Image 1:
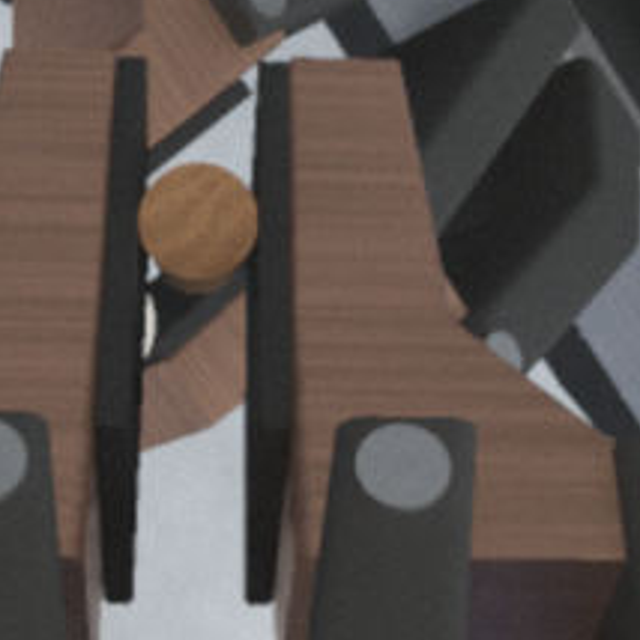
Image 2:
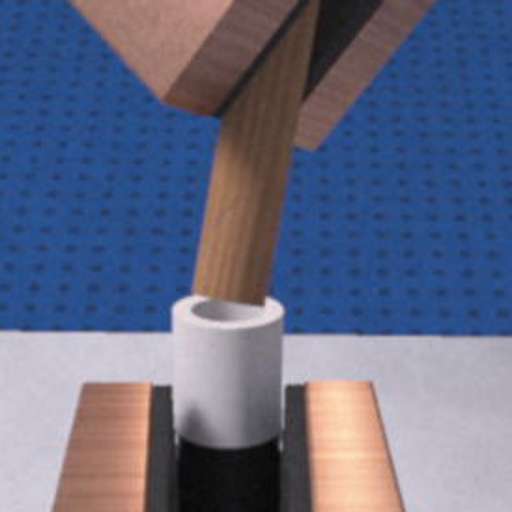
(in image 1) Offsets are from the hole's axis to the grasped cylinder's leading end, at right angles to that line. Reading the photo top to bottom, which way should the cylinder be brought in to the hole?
Toward the bottom

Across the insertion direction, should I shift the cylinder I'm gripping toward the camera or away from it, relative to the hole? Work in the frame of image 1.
I should shift it toward the camera.

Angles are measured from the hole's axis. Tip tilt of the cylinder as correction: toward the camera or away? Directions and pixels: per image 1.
As correction, the tip should be tilted 18° toward the camera.
